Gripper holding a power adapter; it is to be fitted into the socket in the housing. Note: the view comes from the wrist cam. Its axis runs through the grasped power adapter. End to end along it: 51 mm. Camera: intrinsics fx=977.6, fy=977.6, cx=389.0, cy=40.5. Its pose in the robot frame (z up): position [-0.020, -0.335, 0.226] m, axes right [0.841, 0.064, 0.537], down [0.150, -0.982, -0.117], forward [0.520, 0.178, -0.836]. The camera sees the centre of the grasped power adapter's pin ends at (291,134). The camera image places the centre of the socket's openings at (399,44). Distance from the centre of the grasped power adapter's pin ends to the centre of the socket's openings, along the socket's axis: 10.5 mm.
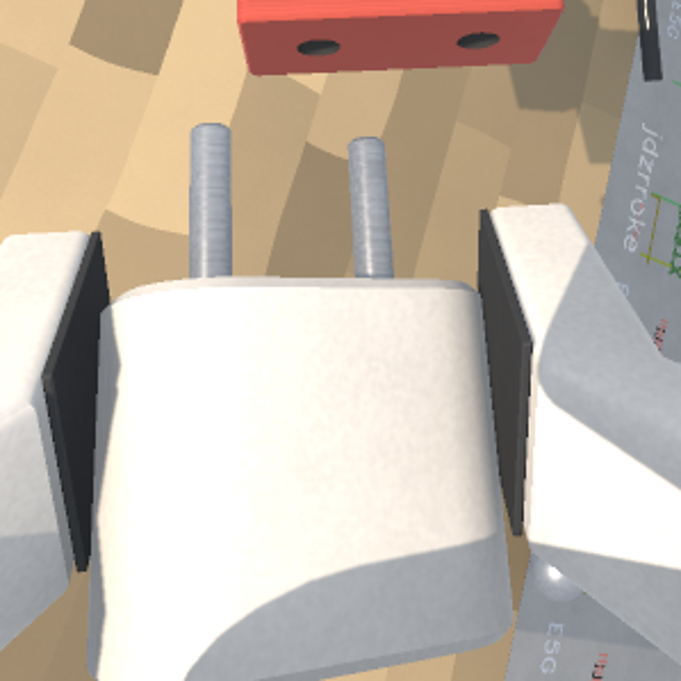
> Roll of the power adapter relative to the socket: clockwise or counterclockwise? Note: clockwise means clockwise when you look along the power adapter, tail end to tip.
Clockwise
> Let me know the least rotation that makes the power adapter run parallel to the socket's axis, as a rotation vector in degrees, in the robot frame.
[0, 0, 0]
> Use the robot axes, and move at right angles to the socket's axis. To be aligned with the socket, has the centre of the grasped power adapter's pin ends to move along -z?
No
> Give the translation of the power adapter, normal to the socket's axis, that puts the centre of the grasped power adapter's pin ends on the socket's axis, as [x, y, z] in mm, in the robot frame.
[11.5, 1.5, 6.0]
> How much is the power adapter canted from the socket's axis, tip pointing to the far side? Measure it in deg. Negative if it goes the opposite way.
0
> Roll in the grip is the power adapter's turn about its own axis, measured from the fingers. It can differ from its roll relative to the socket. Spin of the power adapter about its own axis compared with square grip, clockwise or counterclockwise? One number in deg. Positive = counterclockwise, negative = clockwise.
-25
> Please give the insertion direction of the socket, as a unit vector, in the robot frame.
[0.00, 0.97, -0.24]
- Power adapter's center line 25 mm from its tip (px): (298,365)
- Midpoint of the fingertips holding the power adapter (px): (297,307)
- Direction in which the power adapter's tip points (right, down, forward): [-0.07, -0.92, 0.38]
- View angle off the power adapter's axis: 73°
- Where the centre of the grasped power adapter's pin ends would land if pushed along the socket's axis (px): (288,48)
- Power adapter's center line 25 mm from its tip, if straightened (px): (298,365)
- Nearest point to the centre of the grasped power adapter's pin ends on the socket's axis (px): (405,129)
